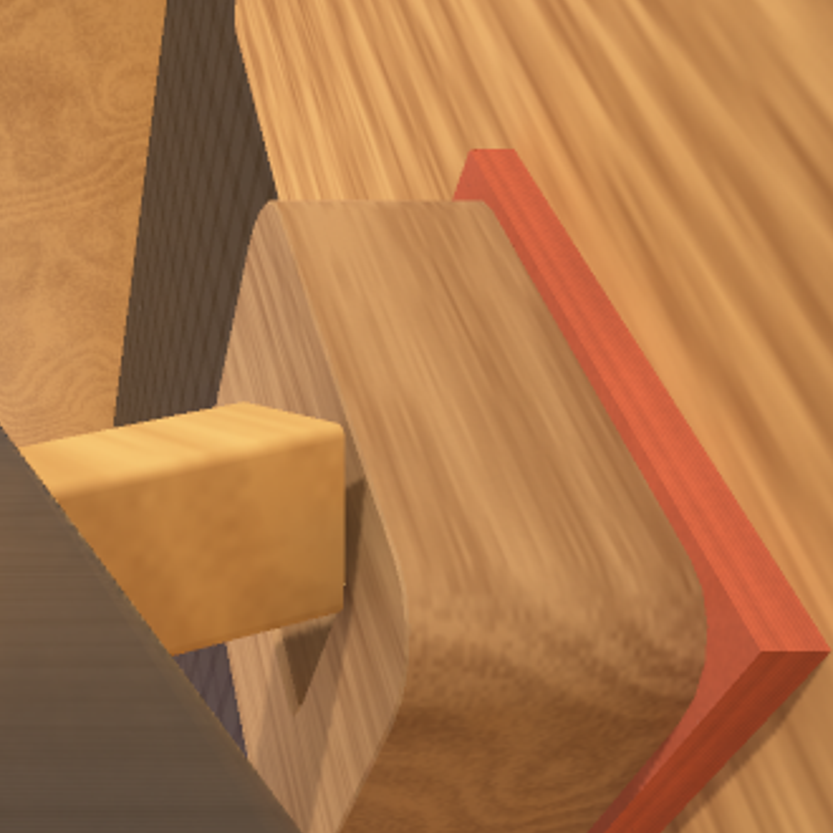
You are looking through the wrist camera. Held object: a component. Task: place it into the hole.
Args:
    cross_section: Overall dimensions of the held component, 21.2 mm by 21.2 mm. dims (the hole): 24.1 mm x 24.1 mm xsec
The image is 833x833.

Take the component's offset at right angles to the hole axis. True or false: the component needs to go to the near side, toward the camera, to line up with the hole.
False
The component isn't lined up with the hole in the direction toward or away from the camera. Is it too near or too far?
Too near
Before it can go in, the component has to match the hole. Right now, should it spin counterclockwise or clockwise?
clockwise
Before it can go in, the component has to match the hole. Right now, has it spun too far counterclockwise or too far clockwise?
counterclockwise
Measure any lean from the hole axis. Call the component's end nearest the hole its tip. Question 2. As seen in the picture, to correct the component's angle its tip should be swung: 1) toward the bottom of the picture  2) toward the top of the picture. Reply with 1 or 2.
1
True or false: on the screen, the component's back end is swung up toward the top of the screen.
False
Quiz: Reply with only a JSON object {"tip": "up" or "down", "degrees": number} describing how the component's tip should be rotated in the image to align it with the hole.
{"tip": "down", "degrees": 12}
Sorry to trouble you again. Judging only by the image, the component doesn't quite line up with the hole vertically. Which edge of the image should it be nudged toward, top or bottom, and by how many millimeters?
Bottom, 10.3 mm
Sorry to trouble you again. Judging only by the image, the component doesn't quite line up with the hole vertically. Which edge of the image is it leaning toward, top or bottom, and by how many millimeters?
Top, 10.3 mm
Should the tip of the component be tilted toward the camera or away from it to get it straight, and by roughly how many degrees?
Toward the camera, 16°
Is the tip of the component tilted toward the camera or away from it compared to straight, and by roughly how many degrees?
Away from the camera, 16°
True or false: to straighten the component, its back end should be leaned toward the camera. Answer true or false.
false
